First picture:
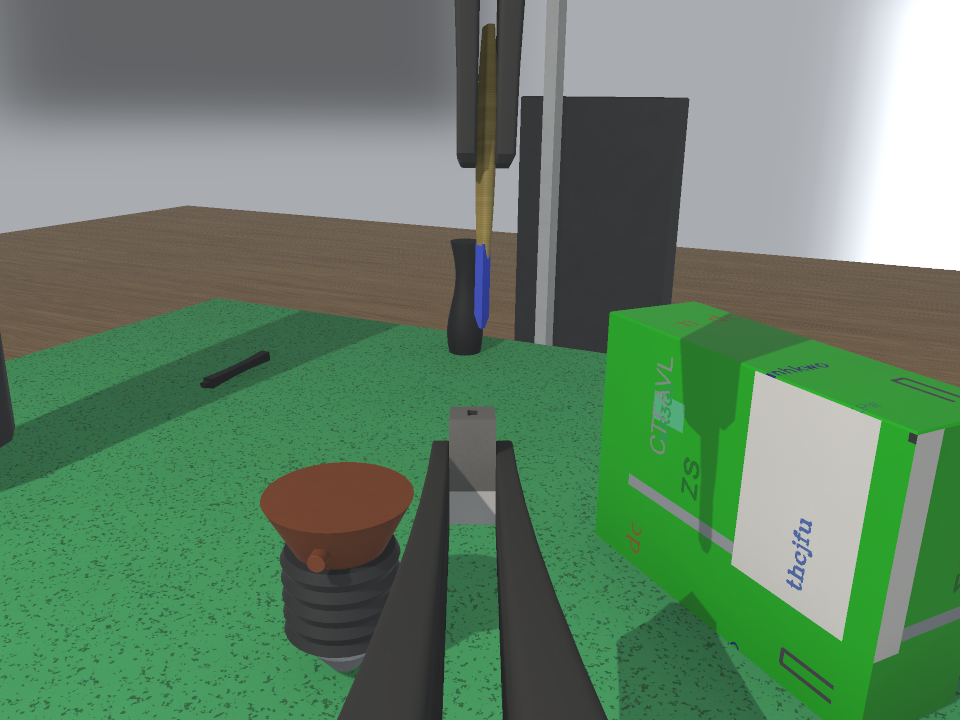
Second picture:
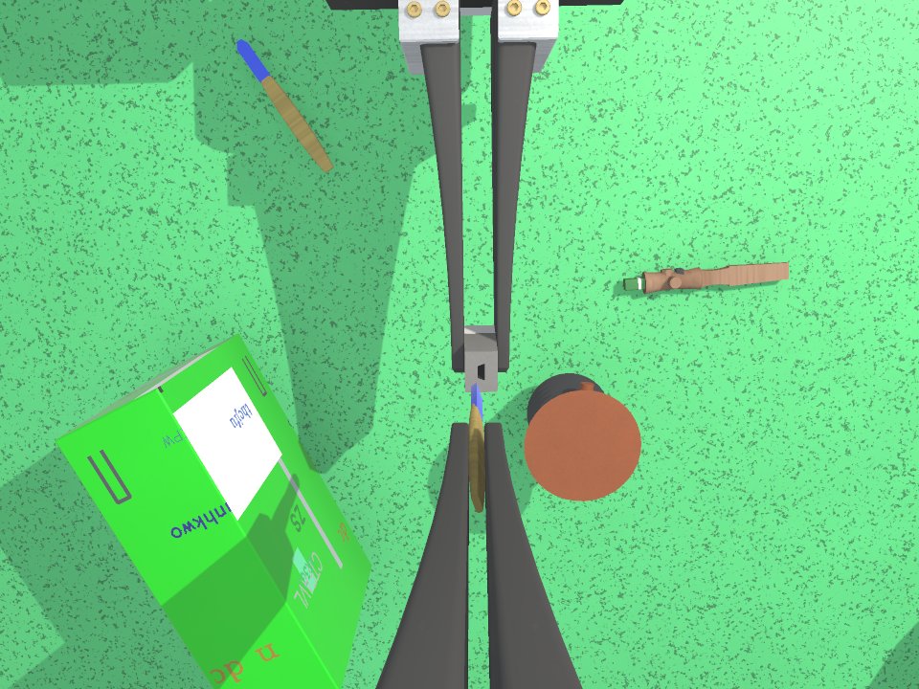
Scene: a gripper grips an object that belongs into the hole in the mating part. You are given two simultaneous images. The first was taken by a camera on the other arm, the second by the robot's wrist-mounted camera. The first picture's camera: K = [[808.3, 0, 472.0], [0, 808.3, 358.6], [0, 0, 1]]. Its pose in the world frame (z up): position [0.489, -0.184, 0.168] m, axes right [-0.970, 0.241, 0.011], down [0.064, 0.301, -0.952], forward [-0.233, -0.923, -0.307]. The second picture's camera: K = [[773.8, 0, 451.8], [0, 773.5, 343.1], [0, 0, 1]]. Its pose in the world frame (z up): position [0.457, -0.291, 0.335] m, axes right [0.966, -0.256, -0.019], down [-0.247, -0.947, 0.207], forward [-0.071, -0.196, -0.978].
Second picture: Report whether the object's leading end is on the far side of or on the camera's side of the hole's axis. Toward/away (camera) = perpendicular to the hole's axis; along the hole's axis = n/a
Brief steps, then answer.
The second picture: tip at (476, 387), hole at (481, 372)
The first picture: tip at (481, 328), hole at (472, 412)
Let g be the gap along the axis, d the offset away from the second picture's camera, and s the offset to the right in the second picture
s ≈ -1.8 mm
In the second picture it looks 4.4 mm out along the axis: 0.4 g + 0.92 d + 0.01 s = 4.4
In the first picture it looks 18.5 mm out along the axis: 0.98 g + 0.21 d - 0.01 s = 18.5
Solving: g = 19.7 mm, d = -3.7 mm
Final answer: Camera's side
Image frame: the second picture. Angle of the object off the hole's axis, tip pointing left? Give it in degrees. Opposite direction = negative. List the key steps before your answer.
Tip at (476, 387)
50 mm back along its center line: (476, 474)
If it were straight, that would be at (481, 478)
The difference has a component of 4.2 px left
At about 4.39 px/mm, that's 4.2 / 4.39 = 1.0 mm
Its rear end leans asin(1.0 / 50) = 1° that way, so its tip points right
Final answer: -1
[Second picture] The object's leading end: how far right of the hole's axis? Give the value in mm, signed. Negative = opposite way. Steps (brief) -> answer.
Tip at (476, 387), hole at (481, 372)
Gap along the axis ≈ 19.7 mm
Pushed straight in, it lands at (474, 361)
Its miss has a component of 5.8 px left
Scale that way ≈ 3.2 px/mm
Offset = 5.8 / 3.2 = 1.8 mm
Final answer: -1.8
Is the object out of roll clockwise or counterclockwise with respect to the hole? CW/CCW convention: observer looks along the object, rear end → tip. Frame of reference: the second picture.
Counterclockwise
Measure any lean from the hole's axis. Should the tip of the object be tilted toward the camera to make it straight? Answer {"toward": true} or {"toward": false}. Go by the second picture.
{"toward": true}
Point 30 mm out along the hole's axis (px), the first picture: (472, 280)
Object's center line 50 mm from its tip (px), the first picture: (487, 90)
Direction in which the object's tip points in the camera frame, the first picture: [-0.02, 0.98, 0.17]
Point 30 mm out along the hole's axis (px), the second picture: (484, 414)
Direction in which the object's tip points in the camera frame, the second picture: [0.03, -0.34, 0.94]
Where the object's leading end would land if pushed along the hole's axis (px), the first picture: (481, 416)
